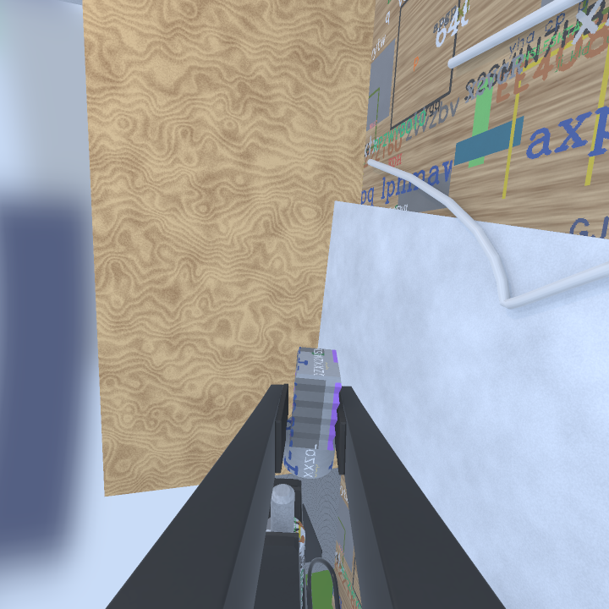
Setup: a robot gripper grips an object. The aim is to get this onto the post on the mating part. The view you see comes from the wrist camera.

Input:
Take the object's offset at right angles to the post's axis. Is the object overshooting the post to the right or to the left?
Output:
right
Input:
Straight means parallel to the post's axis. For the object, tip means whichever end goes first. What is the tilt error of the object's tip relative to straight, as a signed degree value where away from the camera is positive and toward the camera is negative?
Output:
-5°
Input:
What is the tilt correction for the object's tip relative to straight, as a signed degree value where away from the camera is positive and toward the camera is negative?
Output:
+5°
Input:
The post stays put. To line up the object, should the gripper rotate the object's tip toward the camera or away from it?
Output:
Rotate the tip 5° away from the camera.
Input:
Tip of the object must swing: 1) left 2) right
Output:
2
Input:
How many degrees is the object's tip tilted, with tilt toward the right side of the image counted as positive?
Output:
-3°
